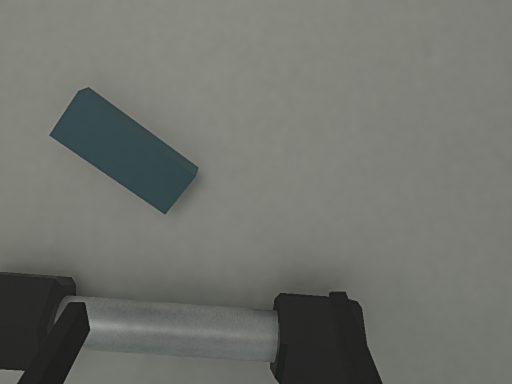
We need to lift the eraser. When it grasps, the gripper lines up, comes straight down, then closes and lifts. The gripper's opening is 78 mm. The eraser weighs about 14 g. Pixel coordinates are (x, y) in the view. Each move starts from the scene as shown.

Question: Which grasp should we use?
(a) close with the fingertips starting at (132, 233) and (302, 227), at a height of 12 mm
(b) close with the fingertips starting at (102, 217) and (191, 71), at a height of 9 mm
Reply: (b)
